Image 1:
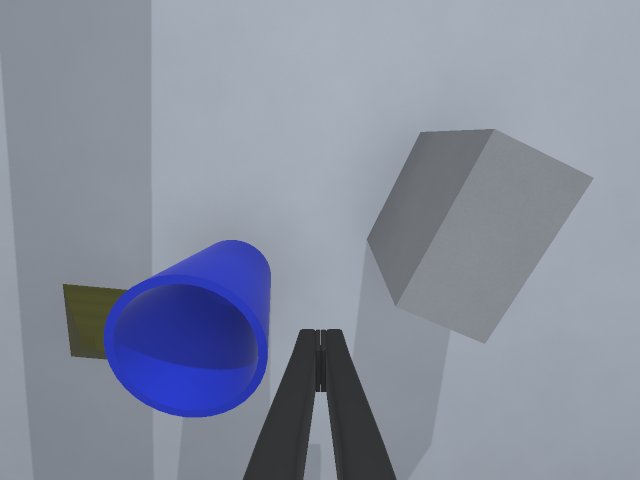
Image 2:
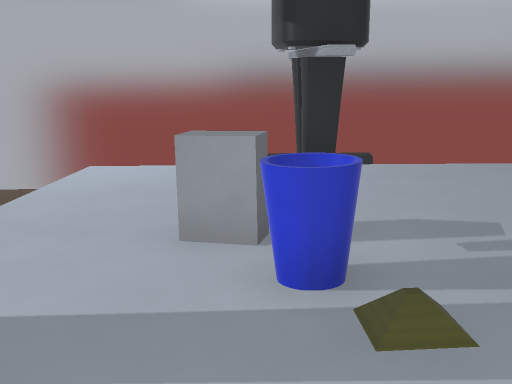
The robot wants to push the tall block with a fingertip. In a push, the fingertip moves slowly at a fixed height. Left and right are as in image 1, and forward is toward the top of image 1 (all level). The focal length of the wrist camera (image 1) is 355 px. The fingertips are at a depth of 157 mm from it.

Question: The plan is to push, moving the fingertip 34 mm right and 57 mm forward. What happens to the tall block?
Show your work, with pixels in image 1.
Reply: The push goes from (321, 349) to (407, 225).
In image 1, it goes mostly up.
The center of mass is at (446, 217). Projected to the push's height, it's at (454, 223).
The push's line passes left of the center of mass.
Pushing up, left of the center of mass, turns it clockwise.
Answer: It slides, and turns clockwise by about 25° (seen from above).
